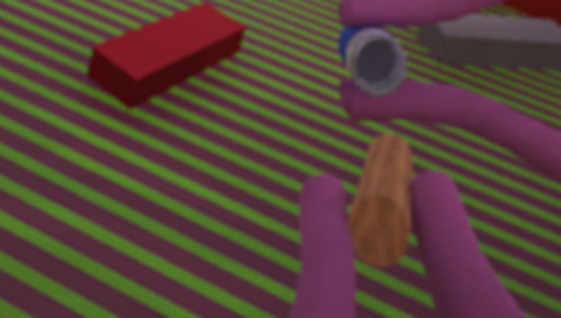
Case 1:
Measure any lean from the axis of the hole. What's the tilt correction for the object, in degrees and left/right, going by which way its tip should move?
11.1° left
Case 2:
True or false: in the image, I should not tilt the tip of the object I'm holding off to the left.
False
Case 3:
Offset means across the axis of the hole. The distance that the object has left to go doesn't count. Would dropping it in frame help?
No
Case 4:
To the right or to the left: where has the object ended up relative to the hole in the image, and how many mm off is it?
To the right, 1.7 mm
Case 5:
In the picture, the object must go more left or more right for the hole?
More left
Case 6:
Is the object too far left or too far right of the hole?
right
